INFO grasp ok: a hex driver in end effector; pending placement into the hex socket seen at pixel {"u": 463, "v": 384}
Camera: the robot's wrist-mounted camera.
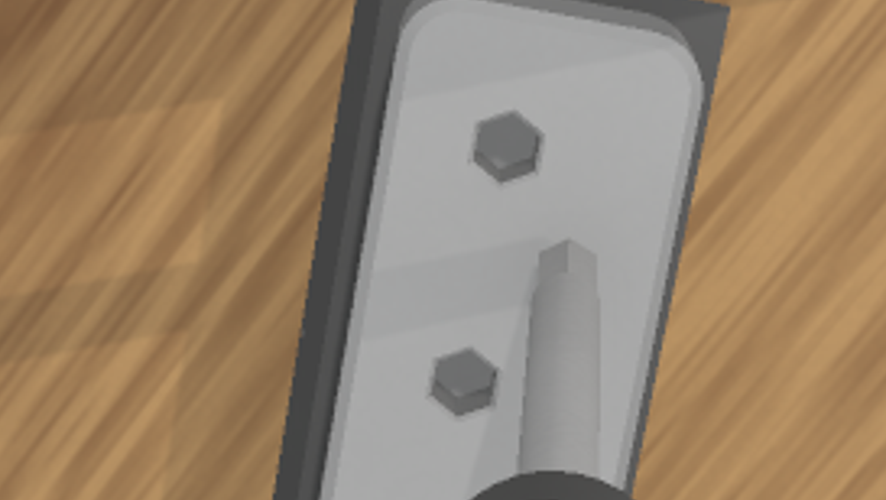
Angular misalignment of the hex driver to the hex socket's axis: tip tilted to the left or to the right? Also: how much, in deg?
2.6° right
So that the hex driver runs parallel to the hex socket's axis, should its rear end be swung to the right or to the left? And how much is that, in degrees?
2.6° right
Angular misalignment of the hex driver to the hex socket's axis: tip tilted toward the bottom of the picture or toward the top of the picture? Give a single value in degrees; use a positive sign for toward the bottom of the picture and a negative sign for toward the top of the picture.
-2.2
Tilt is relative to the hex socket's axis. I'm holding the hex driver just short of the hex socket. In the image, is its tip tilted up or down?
Up
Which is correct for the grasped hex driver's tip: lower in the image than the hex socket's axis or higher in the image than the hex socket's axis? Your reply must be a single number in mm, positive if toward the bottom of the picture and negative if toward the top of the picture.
-9.3
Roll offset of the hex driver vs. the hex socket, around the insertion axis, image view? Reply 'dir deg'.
ccw 8.0
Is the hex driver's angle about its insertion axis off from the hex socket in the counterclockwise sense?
Yes.
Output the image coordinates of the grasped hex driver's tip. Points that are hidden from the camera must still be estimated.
x=567, y=269
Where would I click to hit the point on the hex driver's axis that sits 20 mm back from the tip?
x=563, y=346
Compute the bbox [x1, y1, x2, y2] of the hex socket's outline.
[431, 352, 496, 417]
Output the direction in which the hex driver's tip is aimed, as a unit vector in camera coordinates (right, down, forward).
[0.00, -0.36, 0.93]
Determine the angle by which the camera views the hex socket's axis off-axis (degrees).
15.2
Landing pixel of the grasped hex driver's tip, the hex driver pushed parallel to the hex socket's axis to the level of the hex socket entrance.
x=566, y=264
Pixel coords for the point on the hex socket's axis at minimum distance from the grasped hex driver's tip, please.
x=463, y=390
